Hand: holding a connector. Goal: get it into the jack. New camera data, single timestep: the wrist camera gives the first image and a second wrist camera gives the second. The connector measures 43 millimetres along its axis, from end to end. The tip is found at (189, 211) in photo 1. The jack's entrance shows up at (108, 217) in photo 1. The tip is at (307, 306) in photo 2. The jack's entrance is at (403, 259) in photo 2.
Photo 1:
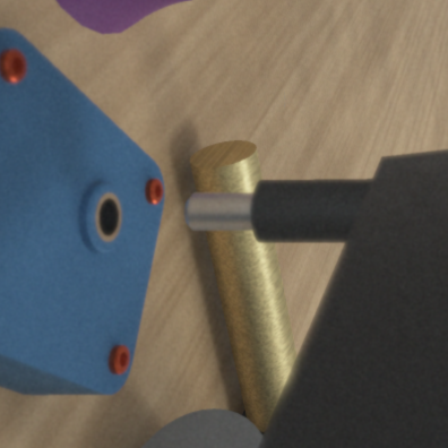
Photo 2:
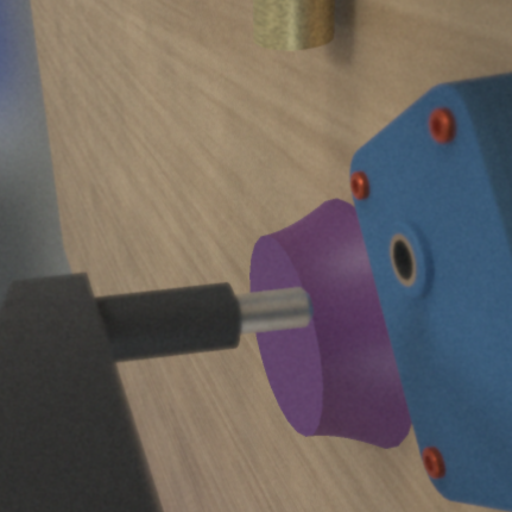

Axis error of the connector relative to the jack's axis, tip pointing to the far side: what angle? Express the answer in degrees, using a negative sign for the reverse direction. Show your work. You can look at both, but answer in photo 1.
Tip at (189, 211)
20 mm back along its center line: (321, 210)
If it were straight, that would be at (319, 206)
The difference has a component of 2.0 px to the far side
At about 2.02 px/mm, that's 2.0 / 2.02 = 1.0 mm
Its tail end leans asin(1.0 / 20) = 3° that way, so its tip points to the near side
Final answer: -3

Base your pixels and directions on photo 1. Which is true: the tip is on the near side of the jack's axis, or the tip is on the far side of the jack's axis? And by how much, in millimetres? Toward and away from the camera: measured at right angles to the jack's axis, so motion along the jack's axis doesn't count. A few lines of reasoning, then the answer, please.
Photo 1: tip at (189, 211), jack at (108, 217)
Photo 2: tip at (307, 306), jack at (403, 259)
Let g be the gap along the axis, d the offset away from photo 1's camera, and s the offset downward in photo 1
s ≈ -0.3 mm
In photo 1 it looks 11.3 mm out along the axis: 0.86 g + 0.5 d = 11.3
In photo 2 it looks 4.0 mm across the axis (down is positive): -0.88 d - 0.48 s = 4.0
Solving: g = 15.7 mm, d = -4.4 mm
Final answer: 4.4 mm to the near side

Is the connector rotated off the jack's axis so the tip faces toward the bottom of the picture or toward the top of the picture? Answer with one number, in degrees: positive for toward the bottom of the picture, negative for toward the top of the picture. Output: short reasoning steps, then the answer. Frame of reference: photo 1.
Tip at (189, 211)
20 mm back along its center line: (321, 210)
If it were straight, that would be at (319, 206)
The difference has a component of 4.5 px toward the bottom of the picture
At about 6.95 px/mm, that's 4.5 / 6.95 = 0.6 mm
Its tail end leans asin(0.6 / 20) = 2° that way, so its tip points toward the top of the picture
Final answer: -2
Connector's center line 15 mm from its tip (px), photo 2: (202, 318)
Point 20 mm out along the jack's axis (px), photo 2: (268, 283)
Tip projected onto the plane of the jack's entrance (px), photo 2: (415, 287)
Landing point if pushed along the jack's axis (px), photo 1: (93, 215)

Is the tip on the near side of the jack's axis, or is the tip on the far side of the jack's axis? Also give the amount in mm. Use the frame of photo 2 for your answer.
1.8 mm to the near side
